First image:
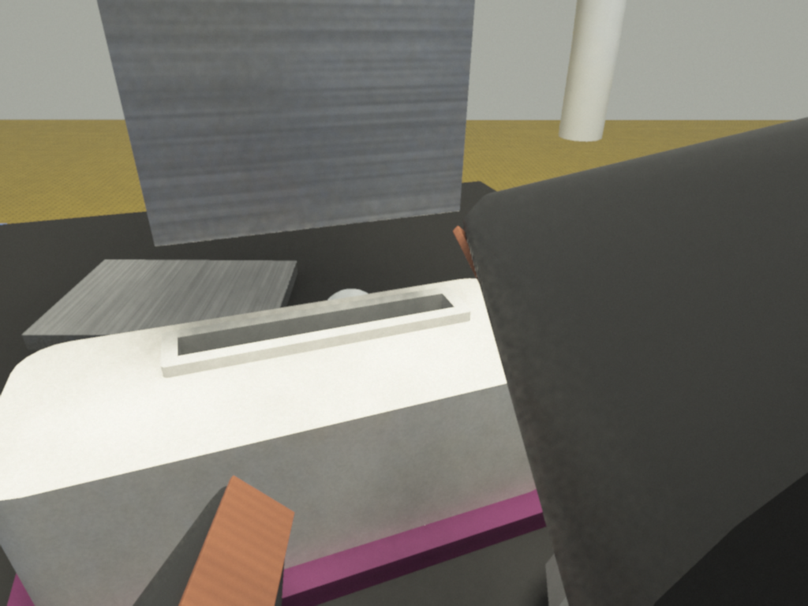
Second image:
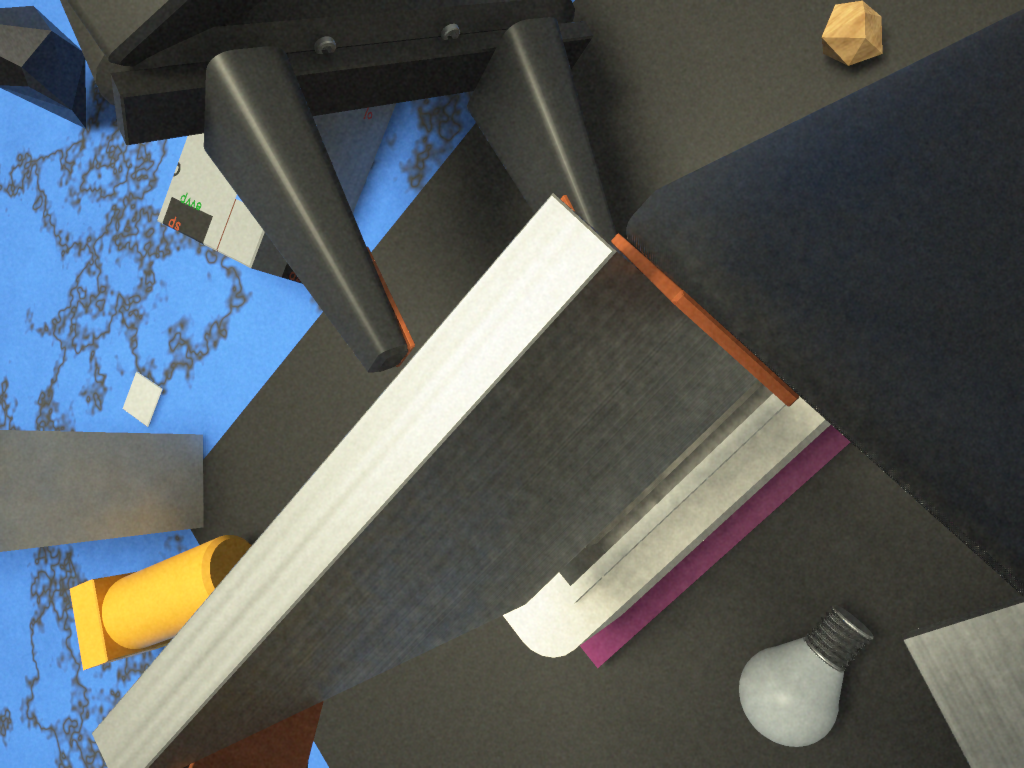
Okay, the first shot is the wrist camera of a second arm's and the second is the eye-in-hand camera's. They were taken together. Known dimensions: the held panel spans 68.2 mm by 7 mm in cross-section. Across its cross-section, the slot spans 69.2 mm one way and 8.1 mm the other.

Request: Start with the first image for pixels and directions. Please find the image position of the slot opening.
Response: (324, 321)

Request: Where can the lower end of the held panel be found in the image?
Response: (317, 222)

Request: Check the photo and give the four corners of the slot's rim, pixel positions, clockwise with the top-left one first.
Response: (177, 337), (442, 293), (454, 307), (177, 356)

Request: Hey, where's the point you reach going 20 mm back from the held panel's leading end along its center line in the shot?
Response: (311, 131)

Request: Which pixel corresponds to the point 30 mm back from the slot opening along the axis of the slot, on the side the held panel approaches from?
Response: (316, 207)

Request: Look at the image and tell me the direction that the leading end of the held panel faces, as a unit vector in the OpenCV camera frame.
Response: [-0.02, 0.87, 0.50]

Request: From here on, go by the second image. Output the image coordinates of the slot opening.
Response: (657, 479)

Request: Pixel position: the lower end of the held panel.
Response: (625, 484)

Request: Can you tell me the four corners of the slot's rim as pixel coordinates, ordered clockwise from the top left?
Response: (549, 560), (753, 361), (780, 386), (570, 586)

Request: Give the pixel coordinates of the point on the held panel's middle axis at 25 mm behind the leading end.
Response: (584, 490)

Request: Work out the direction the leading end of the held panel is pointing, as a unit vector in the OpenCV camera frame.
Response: [0.44, 0.08, 0.90]

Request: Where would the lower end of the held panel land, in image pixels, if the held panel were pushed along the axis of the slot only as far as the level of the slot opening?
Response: (657, 479)

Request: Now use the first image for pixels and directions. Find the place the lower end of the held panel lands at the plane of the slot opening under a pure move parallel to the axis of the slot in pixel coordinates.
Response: (324, 321)

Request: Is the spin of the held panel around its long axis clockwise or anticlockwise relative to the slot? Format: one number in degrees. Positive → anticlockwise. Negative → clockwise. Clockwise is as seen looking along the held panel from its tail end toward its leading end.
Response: 0.0

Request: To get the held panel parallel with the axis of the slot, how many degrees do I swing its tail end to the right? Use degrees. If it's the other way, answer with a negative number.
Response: 0.1
